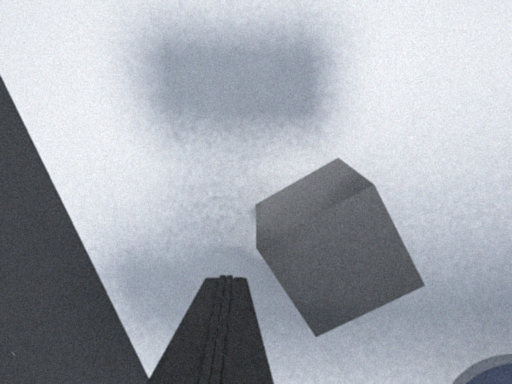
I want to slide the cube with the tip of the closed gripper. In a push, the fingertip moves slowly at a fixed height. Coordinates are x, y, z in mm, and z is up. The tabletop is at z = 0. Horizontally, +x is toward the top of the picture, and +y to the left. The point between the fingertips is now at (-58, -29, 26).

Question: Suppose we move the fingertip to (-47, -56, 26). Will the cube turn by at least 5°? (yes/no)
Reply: no

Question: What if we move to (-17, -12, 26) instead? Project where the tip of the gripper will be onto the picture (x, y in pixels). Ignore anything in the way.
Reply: (165, 175)

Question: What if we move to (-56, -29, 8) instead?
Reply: (230, 257)

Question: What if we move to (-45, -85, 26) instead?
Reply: (393, 254)

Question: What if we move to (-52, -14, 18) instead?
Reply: (187, 260)

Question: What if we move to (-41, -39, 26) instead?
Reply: (253, 245)

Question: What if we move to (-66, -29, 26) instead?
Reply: (227, 308)

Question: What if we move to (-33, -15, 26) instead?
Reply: (179, 223)
